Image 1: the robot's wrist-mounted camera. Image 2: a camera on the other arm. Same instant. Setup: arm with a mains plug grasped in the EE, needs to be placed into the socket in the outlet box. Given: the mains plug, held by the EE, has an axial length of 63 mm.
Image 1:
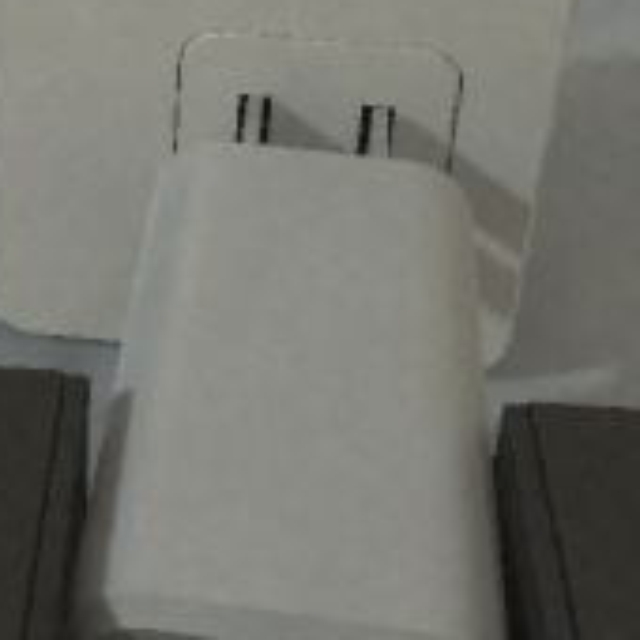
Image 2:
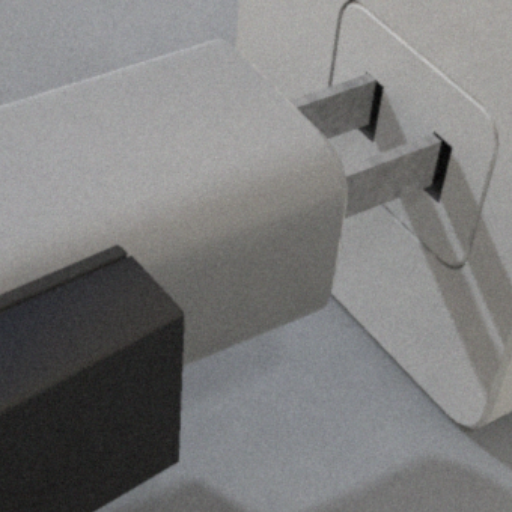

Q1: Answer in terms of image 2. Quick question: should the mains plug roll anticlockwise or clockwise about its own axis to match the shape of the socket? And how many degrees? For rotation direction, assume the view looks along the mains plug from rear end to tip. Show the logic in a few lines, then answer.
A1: Across its tip, its midline runs from (367, 95) to (438, 162)
Matched to the socket, that would run from (367, 94) to (438, 163)
So it's rolled about 0°
So: 0 deg

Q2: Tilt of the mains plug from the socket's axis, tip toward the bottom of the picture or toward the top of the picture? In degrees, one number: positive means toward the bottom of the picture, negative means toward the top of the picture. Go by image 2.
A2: 1

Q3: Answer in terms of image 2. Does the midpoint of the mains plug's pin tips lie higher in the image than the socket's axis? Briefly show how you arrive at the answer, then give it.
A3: Tip at (402, 128), socket at (402, 137)
Gap along the axis ≈ 0.4 mm
Pushed straight in, it lands at (404, 127)
Its miss has a component of 8.7 px toward the top of the picture
Scale that way ≈ 8.64 px/mm
Offset = 8.7 / 8.64 = 1.0 mm
So: Yes

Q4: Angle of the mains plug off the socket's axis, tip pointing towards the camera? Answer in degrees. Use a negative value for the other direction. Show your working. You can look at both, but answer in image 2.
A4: Tip at (402, 128)
50 mm back along its center line: (11, 269)
If it were straight, that would be at (19, 279)
The difference has a component of 4.0 px further from the camera
At about 2.76 px/mm, that's 4.0 / 2.76 = 1.4 mm
Its rear end leans asin(1.4 / 50) = 2° that way, so its tip points nearer to the camera
So: 2

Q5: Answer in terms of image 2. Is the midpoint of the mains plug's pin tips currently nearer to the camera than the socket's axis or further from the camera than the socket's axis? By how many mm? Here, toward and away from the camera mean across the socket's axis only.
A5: Nearer, 1.2 mm

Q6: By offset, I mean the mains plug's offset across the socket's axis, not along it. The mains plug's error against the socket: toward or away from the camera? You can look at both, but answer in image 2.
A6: Toward
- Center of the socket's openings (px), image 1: (313, 132)
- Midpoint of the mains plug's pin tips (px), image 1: (315, 123)
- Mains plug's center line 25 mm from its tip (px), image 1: (303, 302)
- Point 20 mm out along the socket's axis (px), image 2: (263, 193)
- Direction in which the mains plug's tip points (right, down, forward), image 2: [0.85, -0.38, 0.35]
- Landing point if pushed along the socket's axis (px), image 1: (315, 120)
